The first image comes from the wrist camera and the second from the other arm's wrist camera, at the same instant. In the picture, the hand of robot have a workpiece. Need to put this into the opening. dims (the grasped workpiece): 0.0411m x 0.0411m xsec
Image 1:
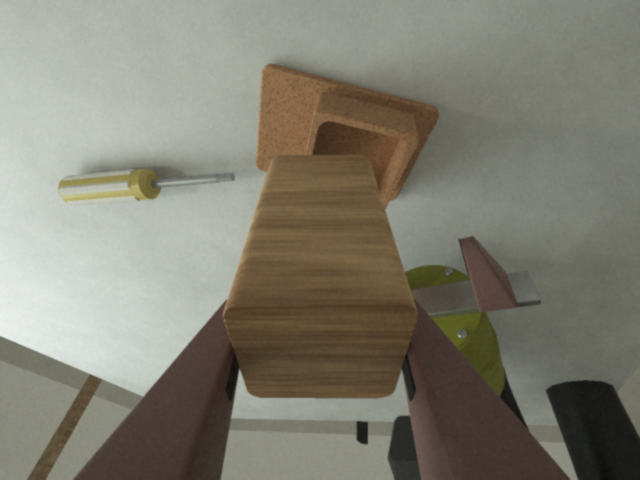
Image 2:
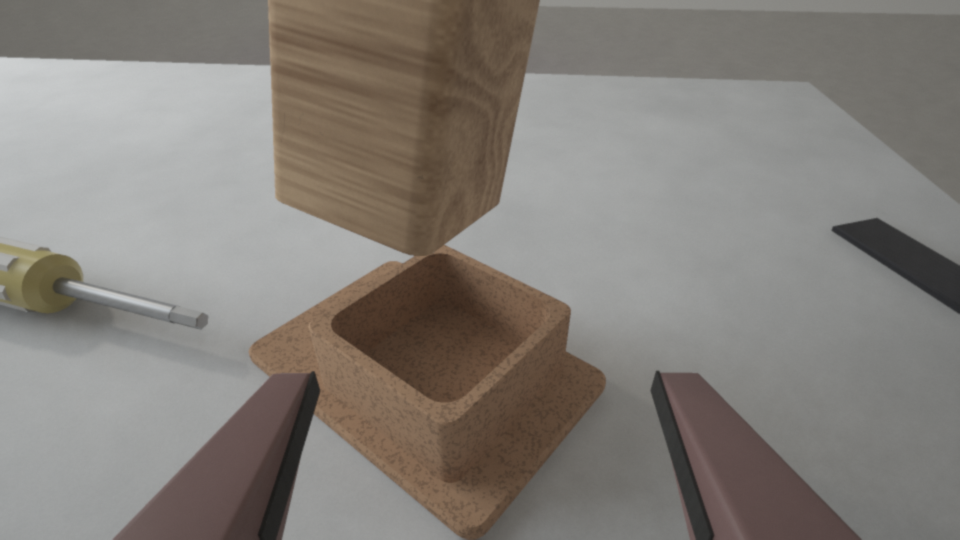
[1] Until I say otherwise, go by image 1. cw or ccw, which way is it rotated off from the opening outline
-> ccw

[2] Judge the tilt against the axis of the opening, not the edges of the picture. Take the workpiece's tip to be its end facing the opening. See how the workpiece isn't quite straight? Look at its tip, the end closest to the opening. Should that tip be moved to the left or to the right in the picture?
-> Right

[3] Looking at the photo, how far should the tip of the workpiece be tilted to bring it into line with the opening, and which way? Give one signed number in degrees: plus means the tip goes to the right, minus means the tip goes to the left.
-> 5°

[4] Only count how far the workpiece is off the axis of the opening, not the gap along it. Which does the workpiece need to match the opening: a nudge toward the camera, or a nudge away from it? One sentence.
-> It needs a nudge away from the camera.

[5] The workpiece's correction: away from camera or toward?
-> Away from the camera.

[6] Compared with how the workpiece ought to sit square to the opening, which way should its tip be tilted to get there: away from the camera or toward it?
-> Toward it

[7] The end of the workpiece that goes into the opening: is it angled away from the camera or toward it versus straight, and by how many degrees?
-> Away from the camera, 9°

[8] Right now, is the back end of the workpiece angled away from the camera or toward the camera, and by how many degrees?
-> Toward the camera, 9 degrees

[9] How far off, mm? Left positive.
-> 14.0 mm
